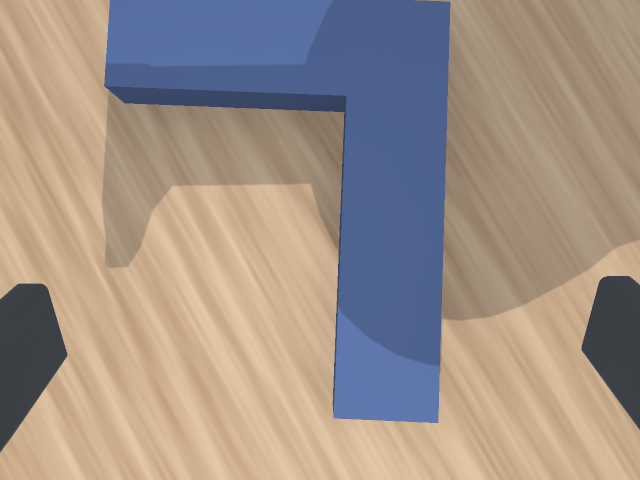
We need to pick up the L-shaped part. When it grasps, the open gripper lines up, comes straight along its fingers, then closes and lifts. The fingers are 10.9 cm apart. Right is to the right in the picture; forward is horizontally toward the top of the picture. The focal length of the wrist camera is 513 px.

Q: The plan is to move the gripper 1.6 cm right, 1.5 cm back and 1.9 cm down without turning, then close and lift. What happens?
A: It's held firmly, and lifts cleanly.

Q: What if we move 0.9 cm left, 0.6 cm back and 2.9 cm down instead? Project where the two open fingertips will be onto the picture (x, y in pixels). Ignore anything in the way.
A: (80, 333) and (497, 328)

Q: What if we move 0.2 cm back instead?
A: (57, 330) and (590, 323)
